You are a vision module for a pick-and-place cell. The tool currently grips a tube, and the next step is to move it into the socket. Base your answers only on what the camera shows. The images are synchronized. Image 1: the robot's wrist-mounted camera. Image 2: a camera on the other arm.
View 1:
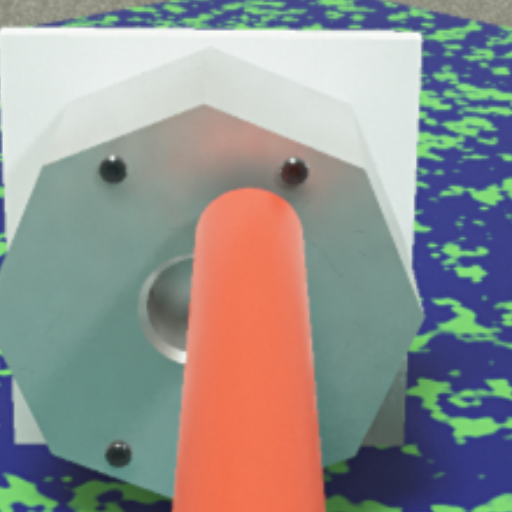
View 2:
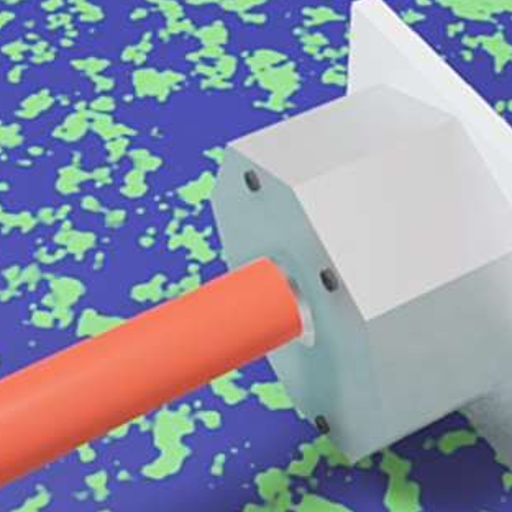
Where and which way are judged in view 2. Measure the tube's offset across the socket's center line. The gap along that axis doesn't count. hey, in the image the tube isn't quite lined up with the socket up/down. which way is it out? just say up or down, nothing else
up

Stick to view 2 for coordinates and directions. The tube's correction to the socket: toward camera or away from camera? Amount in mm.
Away from camera, 18 mm.
